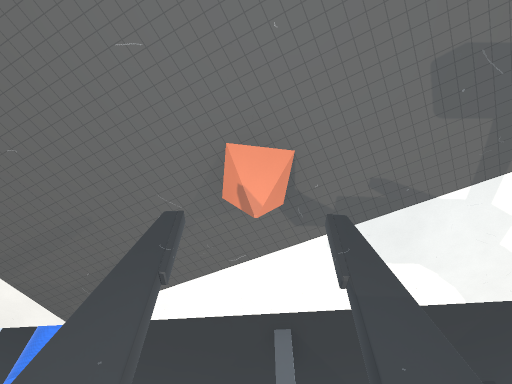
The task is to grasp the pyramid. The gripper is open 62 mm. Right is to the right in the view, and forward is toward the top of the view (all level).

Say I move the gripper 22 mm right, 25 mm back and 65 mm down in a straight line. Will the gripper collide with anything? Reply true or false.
true
